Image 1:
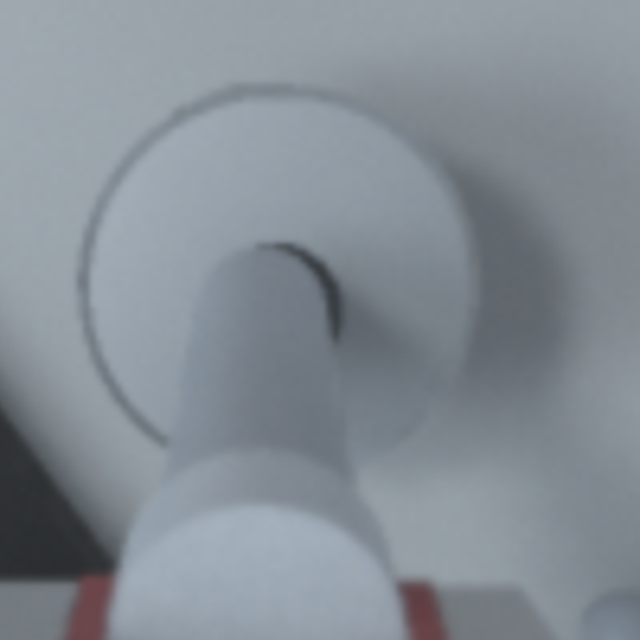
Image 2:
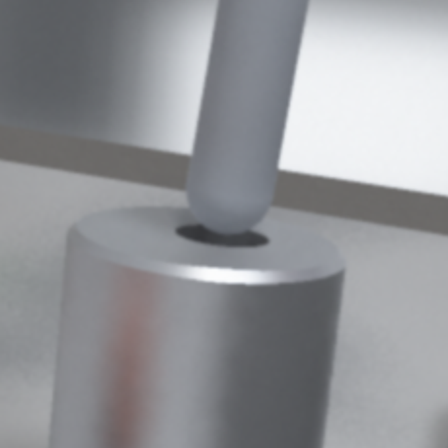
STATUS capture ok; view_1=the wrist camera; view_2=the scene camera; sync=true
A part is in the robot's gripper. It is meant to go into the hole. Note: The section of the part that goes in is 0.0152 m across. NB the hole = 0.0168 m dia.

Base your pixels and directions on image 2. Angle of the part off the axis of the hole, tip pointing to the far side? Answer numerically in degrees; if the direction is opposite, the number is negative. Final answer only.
-2
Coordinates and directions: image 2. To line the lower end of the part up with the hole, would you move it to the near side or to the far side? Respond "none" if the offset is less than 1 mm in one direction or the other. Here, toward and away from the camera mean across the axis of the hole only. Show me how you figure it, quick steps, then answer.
Tip at [222, 232], hole at [222, 235]
Gap along the axis ≈ 1.1 mm
Pushed straight in, it lands at [221, 238]
Its miss has a component of 3.0 px to the near side
Scale that way ≈ 1.26 px/mm
Offset = 3.0 / 1.26 = 2.4 mm
Final answer: far side
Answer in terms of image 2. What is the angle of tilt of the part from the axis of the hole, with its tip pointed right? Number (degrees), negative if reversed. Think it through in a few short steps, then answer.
Tip at [222, 232]
30 mm back along its center line: [252, 61]
If it were straight, that would be at [240, 60]
The difference has a component of 12.0 px right
At about 5.88 px/mm, that's 12.0 / 5.88 = 2.0 mm
Its rear end leans asin(2.0 / 30) = 4° that way, so its tip points left
Final answer: -4
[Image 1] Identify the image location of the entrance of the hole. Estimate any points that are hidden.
[274, 311]
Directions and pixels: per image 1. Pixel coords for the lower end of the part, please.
[260, 298]
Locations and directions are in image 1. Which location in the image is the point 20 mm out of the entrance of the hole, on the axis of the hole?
[279, 335]
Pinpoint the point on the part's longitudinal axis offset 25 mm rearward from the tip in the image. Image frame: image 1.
[260, 343]
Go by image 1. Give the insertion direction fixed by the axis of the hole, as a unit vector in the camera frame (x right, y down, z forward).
[-0.06, -0.13, 0.99]
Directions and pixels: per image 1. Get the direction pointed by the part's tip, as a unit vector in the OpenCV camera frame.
[-0.03, -0.20, 0.98]
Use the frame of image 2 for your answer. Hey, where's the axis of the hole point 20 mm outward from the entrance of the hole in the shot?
[234, 123]
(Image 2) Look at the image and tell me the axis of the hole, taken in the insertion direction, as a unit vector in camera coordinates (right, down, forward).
[-0.10, 0.98, 0.15]
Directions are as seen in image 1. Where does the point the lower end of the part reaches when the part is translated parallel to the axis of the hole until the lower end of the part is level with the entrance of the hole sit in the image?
[260, 297]
